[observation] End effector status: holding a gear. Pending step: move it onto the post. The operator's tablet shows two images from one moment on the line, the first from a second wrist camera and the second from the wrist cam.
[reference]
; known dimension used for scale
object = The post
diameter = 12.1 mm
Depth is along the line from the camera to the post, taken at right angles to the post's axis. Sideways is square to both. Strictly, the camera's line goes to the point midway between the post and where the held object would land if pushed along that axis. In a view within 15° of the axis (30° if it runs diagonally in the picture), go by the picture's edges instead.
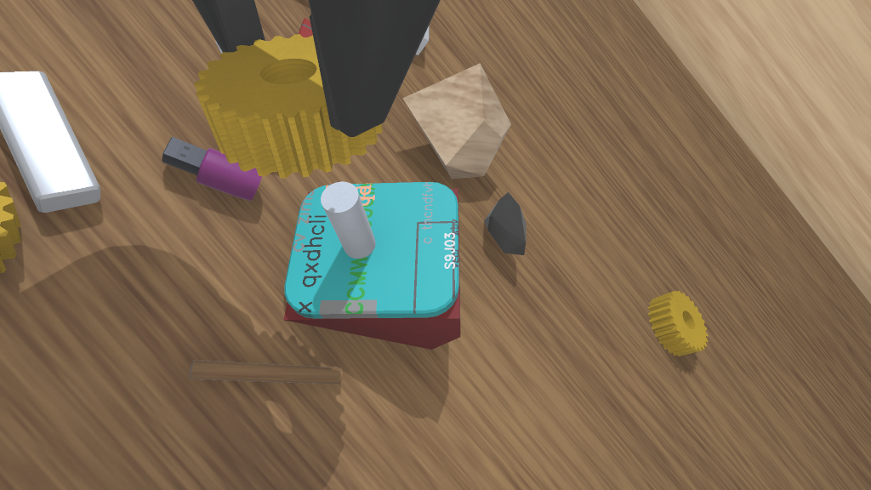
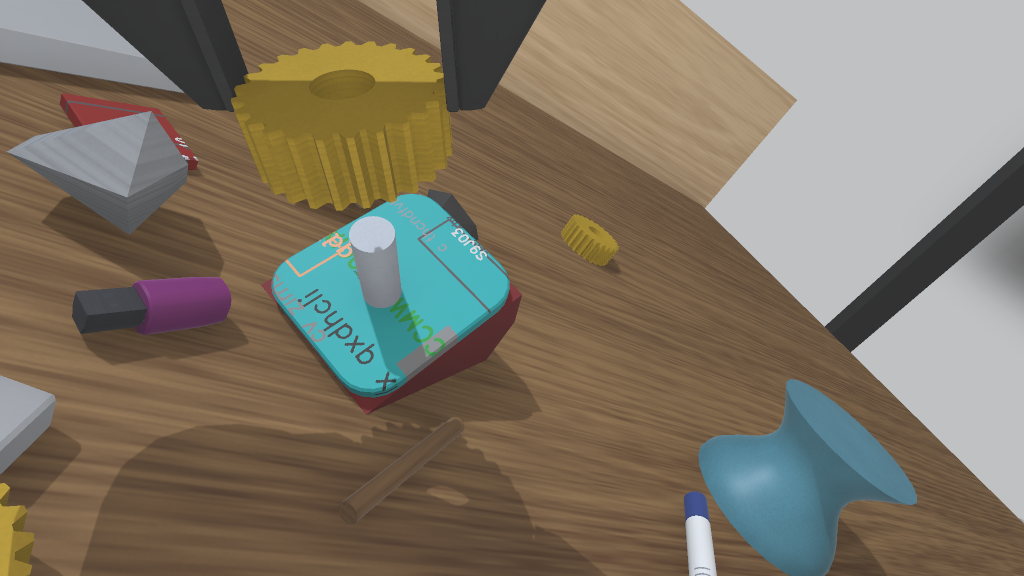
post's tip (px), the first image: x=339, y=196
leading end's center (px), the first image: x=302, y=127
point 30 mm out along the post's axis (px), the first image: x=311, y=129
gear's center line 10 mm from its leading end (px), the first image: x=293, y=90
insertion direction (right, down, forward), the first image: [0.06, 0.49, 0.87]
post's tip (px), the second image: x=372, y=233
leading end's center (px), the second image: x=358, y=151
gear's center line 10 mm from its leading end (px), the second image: x=348, y=107
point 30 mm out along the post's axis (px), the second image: x=358, y=152
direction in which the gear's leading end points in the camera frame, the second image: [-0.01, 0.68, 0.73]
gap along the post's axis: 33 mm
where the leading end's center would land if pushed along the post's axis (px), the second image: x=373, y=240
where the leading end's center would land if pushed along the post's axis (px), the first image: x=335, y=202
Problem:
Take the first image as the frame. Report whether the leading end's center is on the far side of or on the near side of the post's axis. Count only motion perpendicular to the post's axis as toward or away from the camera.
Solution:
near side
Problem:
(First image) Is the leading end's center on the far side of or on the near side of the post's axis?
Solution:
near side
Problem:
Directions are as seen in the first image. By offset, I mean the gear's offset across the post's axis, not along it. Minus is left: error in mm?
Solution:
-2 mm
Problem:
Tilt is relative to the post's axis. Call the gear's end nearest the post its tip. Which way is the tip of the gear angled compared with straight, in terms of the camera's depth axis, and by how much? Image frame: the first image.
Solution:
Toward the camera, 10°
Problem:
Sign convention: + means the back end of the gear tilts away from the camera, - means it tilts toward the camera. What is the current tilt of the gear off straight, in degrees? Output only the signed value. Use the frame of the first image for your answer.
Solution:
+10
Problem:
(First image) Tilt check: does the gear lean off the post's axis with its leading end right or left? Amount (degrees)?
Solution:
left, 9 deg
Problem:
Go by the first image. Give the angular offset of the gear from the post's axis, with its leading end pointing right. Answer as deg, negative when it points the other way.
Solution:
-9
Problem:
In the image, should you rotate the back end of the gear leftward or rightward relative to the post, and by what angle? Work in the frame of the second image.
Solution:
Rightward, 3°
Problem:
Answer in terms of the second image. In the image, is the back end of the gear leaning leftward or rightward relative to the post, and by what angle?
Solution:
Leftward, 3°
